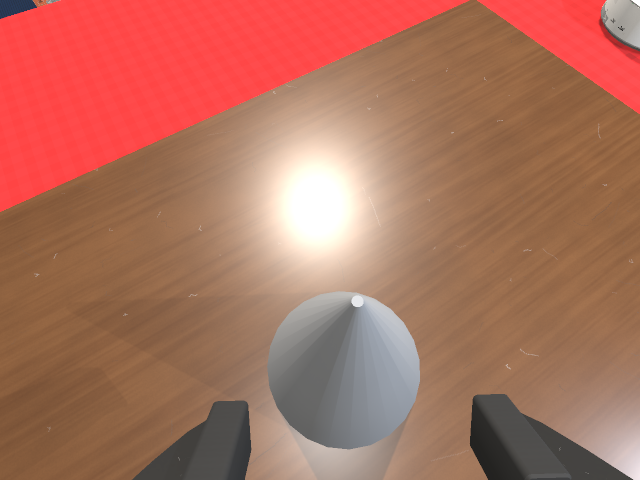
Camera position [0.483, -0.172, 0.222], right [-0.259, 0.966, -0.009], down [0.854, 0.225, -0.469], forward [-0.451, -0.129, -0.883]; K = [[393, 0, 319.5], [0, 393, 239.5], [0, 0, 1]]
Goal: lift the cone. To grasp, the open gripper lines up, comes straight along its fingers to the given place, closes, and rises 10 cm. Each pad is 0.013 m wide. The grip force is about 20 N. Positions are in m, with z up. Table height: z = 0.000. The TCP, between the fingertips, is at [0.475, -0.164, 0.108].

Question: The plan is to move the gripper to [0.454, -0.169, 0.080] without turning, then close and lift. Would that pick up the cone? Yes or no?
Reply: No
